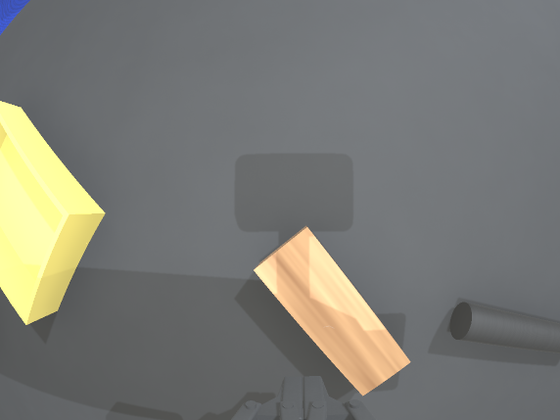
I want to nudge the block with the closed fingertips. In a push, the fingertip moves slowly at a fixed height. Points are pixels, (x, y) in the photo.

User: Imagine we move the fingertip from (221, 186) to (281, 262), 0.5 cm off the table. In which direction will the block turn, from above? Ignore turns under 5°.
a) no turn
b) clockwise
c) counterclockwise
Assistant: a
